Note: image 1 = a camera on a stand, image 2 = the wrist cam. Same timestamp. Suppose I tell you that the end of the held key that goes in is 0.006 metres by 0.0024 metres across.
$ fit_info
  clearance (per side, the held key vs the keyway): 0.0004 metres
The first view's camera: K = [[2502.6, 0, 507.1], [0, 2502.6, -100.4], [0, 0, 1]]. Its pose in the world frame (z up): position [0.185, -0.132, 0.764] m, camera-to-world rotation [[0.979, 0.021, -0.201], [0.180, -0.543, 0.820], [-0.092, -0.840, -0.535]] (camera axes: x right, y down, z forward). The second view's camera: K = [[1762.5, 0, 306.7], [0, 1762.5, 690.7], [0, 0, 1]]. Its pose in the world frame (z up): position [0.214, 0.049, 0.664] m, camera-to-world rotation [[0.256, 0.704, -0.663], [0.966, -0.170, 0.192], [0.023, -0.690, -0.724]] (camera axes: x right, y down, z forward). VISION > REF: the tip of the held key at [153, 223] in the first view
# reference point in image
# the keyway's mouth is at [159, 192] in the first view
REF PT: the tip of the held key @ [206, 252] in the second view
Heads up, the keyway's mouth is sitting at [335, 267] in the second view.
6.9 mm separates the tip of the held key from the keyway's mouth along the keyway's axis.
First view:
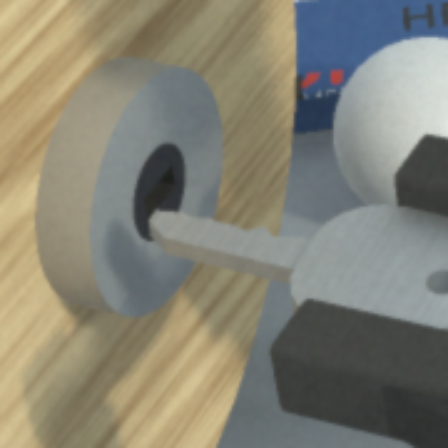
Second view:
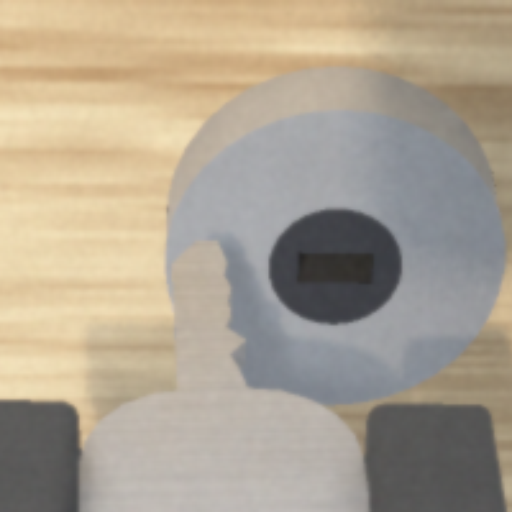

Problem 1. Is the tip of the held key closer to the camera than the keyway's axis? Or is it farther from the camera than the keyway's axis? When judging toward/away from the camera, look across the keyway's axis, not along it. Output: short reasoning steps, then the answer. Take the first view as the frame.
The first view: tip at [153, 223], keyway at [159, 192]
The second view: tip at [206, 252], keyway at [335, 267]
Let g be the gap along the axis, d the offset away from the first view's camera, and s the offset downward in the first view
s ≈ 3.7 mm
In the first view it looks 0.2 mm out along the axis: 0.88 g + 0.48 d = 0.2
In the second view it looks -10.7 mm across the axis (right is positive): 0.64 d - 0.77 s = -10.7
Solving: g = 6.9 mm, d = -12.3 mm
Answer: Closer
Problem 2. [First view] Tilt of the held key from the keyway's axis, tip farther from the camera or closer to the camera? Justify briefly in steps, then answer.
If it were straight, the held key would be seen about 61° from end-on
It's seen about 66° from end-on
Its tail end leans 66 - 61 = 5° farther from the camera, so its tip points closer to the camera
Answer: Closer
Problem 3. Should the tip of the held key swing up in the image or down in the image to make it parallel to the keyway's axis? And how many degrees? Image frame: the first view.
1° down
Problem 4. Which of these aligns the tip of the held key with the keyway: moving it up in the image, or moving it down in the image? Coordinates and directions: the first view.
Up
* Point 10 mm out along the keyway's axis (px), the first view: [232, 207]
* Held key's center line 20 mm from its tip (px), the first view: [312, 262]
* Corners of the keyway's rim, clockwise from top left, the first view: [171, 164], [175, 185], [147, 219], [143, 199]
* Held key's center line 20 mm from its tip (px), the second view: [217, 412]
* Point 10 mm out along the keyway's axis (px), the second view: [340, 333]
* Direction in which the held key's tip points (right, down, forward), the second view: [-0.08, -0.77, 0.63]
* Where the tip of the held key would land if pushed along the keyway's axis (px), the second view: [207, 208]
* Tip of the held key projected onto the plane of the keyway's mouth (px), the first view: [102, 212]
